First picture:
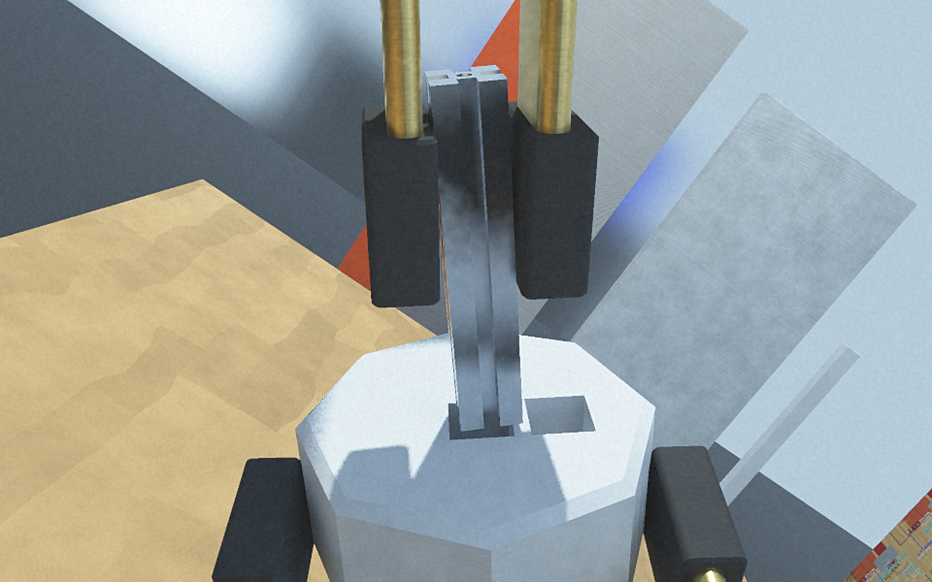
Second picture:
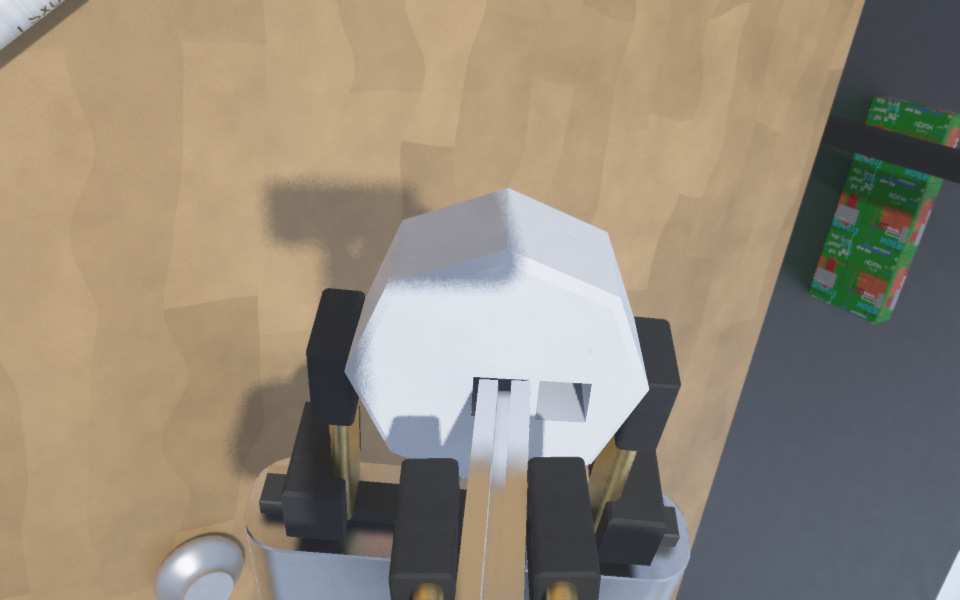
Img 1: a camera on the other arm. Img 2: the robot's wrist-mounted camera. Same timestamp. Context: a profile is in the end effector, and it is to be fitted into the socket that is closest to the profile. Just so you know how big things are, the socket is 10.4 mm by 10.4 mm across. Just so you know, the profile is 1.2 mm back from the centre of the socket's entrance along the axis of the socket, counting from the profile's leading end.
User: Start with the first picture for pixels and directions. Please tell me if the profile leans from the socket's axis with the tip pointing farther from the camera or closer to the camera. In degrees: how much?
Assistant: Farther, 0.9°
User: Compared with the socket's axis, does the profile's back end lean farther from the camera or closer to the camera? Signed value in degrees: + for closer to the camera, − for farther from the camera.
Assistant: 0.9
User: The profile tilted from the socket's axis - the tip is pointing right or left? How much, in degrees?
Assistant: Right, 2.0°
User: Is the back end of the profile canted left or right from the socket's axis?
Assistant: Left
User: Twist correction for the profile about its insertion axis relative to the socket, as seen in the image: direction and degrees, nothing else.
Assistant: clockwise 3.8°
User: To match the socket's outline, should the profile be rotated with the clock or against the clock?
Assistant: with
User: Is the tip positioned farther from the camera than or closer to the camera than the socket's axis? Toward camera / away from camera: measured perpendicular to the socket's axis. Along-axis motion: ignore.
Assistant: Farther
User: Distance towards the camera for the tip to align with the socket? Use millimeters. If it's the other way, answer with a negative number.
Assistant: 1.0
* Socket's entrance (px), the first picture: (480, 419)
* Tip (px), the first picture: (487, 409)
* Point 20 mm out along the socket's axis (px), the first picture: (476, 311)
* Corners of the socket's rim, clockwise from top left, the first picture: (447, 403), (508, 399), (514, 436), (449, 440)
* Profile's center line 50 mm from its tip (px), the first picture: (466, 107)
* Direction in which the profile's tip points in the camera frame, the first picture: [0.07, 0.89, 0.45]
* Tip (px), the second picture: (504, 399)
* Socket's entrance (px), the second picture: (497, 398)
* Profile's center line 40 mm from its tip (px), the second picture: (493, 570)
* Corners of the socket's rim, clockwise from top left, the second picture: (473, 376), (525, 379), (521, 419), (471, 416)
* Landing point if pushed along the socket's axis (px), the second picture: (504, 395)
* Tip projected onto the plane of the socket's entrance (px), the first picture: (487, 415)
